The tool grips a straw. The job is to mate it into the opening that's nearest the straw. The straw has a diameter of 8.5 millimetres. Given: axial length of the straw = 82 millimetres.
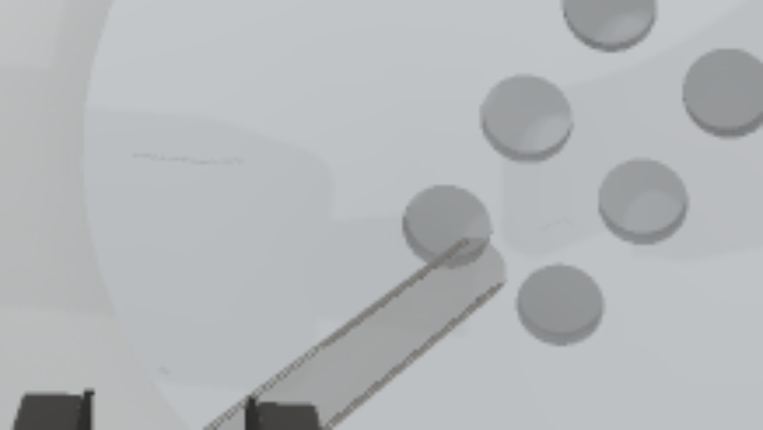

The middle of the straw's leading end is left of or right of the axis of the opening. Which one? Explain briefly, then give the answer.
Tip at [477, 267], opening at [446, 227]
Gap along the axis ≈ 13.4 mm
Pushed straight in, it lands at [484, 231]
Its miss has a component of 37.7 px right
Scale that way ≈ 7.11 px/mm
Offset = 37.7 / 7.11 = 5.3 mm
So: right
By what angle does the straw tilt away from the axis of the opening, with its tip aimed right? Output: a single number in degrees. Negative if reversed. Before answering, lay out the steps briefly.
Tip at [477, 267]
30 mm back along its center line: [370, 350]
If it were straight, that would be at [457, 364]
The difference has a component of 88.1 px left
At about 8.58 px/mm, that's 88.1 / 8.58 = 10.3 mm
Its back end leans asin(10.3 / 30) = 20° that way, so its tip points right
So: 20
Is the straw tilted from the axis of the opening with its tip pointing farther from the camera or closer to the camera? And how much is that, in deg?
4° closer
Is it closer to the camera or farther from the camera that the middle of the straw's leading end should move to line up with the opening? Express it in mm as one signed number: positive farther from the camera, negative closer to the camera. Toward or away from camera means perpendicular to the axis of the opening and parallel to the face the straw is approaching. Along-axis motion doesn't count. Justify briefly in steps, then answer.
Tip at [477, 267], opening at [446, 227]
Gap along the axis ≈ 13.4 mm
Pushed straight in, it lands at [484, 231]
Its miss has a component of 4.4 px closer to the camera
Scale that way ≈ 6.58 px/mm
Offset = 4.4 / 6.58 = 0.7 mm
So: 0.7
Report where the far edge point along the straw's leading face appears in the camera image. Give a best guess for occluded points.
[471, 295]
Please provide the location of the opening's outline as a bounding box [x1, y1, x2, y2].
[402, 185, 491, 268]
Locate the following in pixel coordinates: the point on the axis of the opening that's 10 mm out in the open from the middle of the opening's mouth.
[440, 252]
